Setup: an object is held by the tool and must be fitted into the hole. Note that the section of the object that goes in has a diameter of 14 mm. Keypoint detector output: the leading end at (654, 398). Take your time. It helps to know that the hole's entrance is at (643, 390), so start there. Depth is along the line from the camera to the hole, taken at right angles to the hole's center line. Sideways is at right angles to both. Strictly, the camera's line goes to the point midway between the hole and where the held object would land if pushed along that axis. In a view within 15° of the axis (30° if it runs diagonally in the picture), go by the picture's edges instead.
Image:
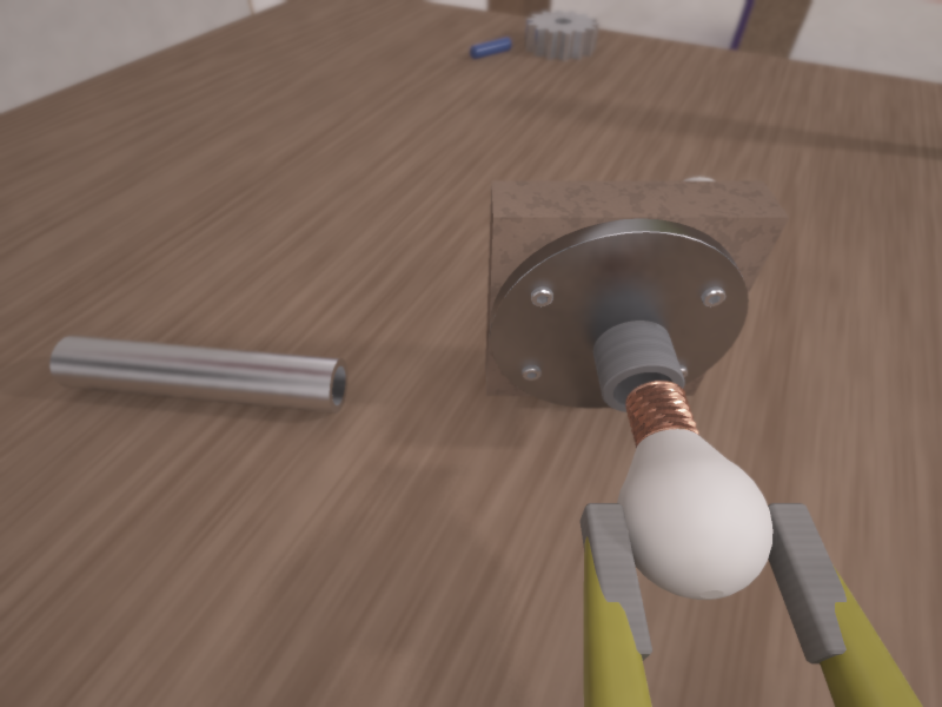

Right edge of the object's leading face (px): (683, 391)
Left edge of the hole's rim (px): (613, 397)
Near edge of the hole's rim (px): (638, 373)
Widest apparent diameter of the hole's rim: 61 px
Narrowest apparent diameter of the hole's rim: 34 px
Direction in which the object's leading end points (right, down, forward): [0.02, -0.72, 0.70]
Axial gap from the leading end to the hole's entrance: 6.7 mm
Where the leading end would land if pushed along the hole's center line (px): (647, 376)
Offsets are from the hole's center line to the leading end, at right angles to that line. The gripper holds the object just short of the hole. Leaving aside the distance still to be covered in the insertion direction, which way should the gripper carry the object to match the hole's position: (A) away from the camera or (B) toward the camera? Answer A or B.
A
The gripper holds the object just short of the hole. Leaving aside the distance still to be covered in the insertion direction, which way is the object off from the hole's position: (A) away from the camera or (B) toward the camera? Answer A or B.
B
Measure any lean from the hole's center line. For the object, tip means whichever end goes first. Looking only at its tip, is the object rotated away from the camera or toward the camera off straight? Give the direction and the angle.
Away from the camera, 3°
